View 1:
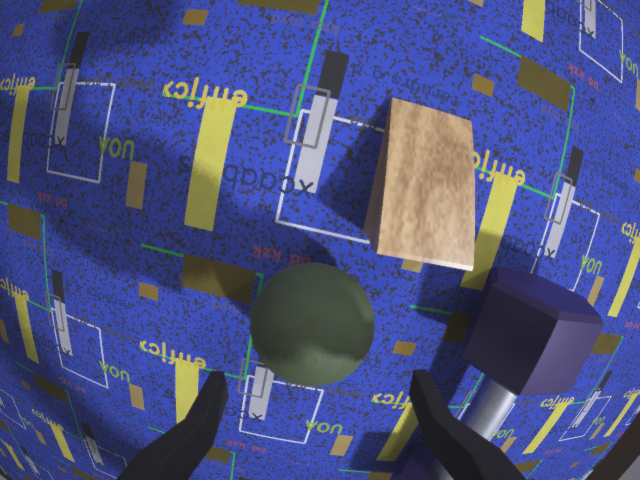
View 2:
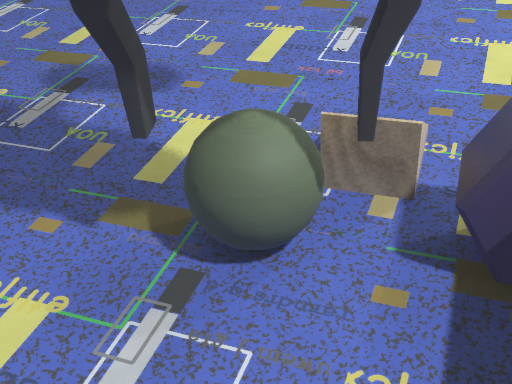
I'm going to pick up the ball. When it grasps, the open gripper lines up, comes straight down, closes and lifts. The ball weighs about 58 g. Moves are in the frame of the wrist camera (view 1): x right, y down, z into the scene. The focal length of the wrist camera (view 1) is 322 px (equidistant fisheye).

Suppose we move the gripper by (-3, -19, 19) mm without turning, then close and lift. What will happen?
It's held firmly, and lifts cleanly.

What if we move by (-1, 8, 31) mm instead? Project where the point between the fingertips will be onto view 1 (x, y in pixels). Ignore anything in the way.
(316, 373)

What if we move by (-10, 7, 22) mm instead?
(297, 381)

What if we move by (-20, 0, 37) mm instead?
(279, 355)

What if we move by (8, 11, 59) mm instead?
(332, 360)
